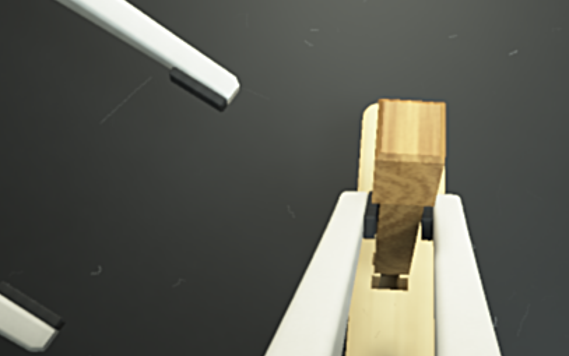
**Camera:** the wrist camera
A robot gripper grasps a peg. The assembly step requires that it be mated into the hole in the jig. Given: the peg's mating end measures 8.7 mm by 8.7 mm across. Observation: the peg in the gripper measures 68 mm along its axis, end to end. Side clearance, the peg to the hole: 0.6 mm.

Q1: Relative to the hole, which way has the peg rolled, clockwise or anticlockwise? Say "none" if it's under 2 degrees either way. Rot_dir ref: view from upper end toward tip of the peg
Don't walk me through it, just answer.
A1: none
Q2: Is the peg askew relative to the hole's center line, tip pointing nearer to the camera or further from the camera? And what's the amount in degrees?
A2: Nearer, 1 degree
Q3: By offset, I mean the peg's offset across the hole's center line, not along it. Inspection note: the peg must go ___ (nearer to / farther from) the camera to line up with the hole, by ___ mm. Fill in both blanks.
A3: Farther from, 2.9 mm
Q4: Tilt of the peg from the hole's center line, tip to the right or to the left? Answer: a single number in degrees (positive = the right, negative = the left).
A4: 1
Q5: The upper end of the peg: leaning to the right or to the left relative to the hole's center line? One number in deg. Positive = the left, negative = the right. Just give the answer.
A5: 1
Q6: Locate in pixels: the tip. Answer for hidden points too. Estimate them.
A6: [392, 257]
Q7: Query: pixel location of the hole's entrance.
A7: [390, 271]
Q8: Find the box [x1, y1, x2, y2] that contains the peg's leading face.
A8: [375, 241, 408, 273]
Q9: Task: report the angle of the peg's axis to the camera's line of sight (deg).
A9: 19 degrees
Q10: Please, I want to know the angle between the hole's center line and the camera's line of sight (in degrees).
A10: 17 degrees
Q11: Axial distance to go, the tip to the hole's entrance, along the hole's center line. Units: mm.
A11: 21.2 mm
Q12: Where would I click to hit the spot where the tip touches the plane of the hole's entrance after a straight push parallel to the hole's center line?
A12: [386, 281]
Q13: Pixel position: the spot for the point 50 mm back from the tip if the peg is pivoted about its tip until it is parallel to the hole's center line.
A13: [409, 178]
